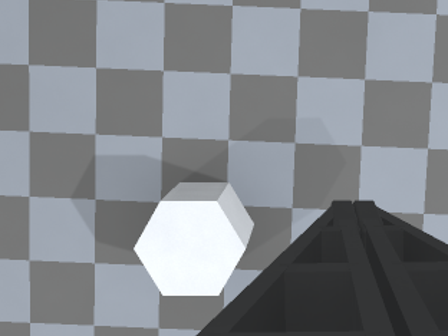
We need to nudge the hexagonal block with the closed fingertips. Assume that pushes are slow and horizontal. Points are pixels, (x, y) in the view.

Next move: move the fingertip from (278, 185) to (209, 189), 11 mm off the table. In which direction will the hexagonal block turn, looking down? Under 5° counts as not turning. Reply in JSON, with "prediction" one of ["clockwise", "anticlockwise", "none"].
{"prediction": "anticlockwise"}
